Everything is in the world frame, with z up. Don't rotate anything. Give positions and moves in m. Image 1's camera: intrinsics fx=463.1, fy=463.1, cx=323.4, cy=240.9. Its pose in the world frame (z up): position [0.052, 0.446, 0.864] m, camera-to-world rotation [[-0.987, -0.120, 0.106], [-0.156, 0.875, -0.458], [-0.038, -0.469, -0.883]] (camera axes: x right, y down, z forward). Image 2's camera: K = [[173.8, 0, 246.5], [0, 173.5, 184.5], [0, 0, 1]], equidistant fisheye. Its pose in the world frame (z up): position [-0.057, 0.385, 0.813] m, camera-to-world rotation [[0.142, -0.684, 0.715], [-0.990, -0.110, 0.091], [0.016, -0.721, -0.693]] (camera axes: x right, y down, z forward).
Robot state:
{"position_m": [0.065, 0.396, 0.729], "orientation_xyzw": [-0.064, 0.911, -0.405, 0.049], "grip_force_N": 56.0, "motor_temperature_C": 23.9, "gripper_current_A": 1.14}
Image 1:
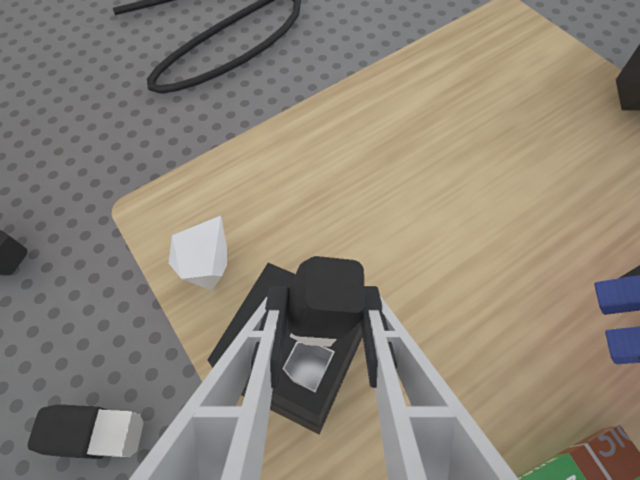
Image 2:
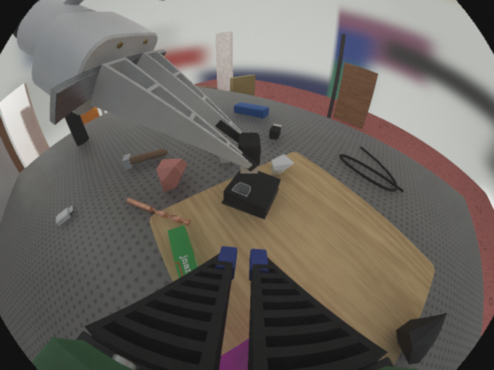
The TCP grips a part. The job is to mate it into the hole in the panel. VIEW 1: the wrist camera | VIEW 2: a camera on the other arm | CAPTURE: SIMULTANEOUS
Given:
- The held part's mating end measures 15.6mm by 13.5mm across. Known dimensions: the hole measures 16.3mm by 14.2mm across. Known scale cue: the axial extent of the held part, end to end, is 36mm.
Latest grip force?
56.0 N
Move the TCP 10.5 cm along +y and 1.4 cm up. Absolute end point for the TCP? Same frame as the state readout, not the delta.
[0.065, 0.501, 0.743]
